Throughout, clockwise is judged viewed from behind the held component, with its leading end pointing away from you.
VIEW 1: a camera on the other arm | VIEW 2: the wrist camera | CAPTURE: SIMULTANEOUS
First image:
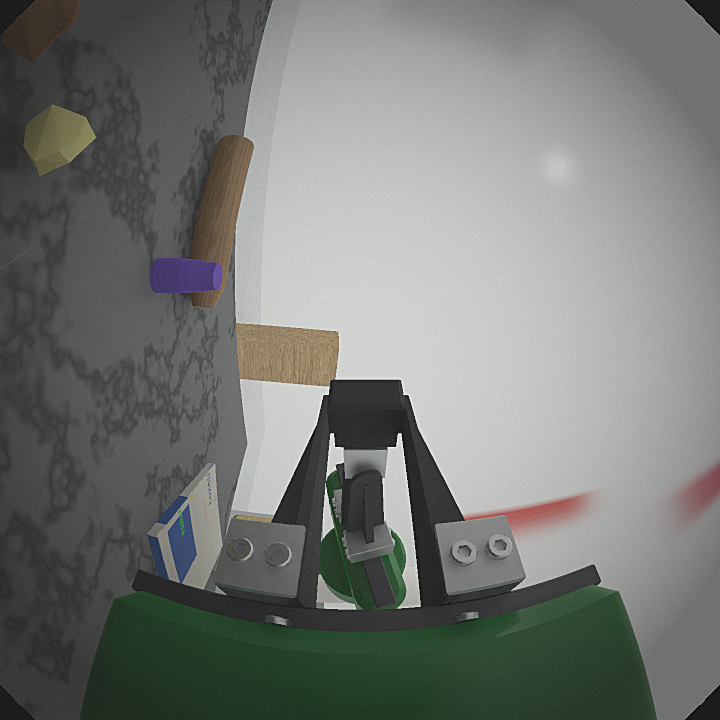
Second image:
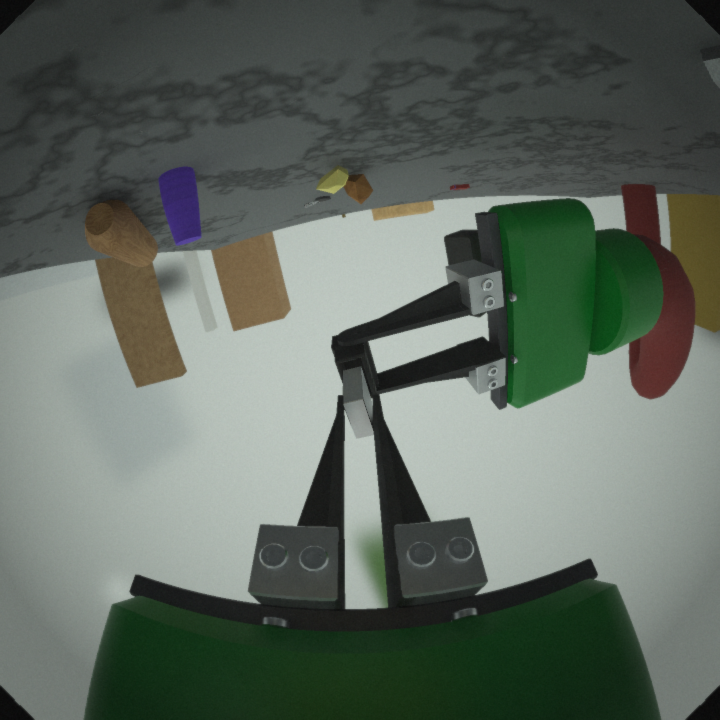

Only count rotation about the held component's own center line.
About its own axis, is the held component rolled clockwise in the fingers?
no

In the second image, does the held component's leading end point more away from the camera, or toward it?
away

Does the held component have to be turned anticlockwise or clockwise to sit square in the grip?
clockwise

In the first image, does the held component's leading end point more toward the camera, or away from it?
toward
